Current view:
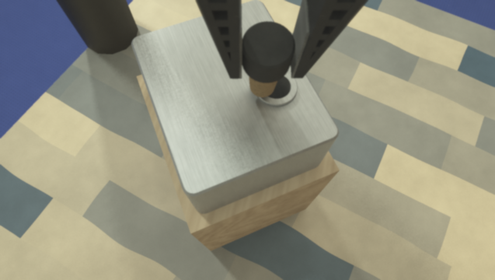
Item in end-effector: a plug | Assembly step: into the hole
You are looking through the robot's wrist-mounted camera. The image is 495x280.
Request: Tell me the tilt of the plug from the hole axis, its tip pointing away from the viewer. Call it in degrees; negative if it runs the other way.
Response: 9
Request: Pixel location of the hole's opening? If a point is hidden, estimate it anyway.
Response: x=276, y=86
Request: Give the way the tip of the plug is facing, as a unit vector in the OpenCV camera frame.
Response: [-0.02, 0.25, 0.97]
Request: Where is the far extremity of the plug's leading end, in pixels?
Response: x=263, y=74
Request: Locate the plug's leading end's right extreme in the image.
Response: x=274, y=87
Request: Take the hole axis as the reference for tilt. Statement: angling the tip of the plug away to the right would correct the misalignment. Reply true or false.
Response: true
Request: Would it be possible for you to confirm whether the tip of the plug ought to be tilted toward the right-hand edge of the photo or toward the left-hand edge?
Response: It ought to be tilted toward the right-hand edge.
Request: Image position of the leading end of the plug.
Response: x=262, y=85
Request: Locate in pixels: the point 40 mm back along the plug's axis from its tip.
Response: x=268, y=45
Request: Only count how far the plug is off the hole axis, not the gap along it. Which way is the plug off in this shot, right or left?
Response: It's off to the left.
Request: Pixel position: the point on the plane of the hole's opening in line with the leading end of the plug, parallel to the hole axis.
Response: x=261, y=88
